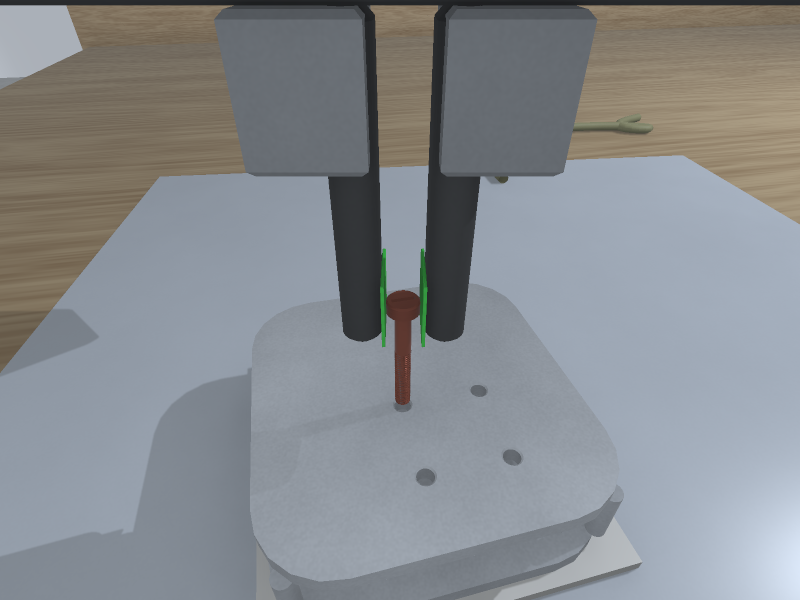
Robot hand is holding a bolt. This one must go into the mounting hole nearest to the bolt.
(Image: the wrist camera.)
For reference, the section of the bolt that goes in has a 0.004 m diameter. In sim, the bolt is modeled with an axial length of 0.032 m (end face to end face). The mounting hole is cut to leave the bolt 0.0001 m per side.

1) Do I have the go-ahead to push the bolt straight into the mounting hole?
Yes. It's lined up and straight, so push it straight in.
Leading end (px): [402, 399]
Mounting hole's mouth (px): [402, 404]
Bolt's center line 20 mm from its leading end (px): [402, 341]
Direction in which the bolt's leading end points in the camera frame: [0.00, 0.80, 0.60]
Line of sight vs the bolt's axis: 40.9°
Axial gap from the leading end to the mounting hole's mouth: 2.1 mm
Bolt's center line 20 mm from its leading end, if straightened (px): [402, 341]
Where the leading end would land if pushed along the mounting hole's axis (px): [402, 404]
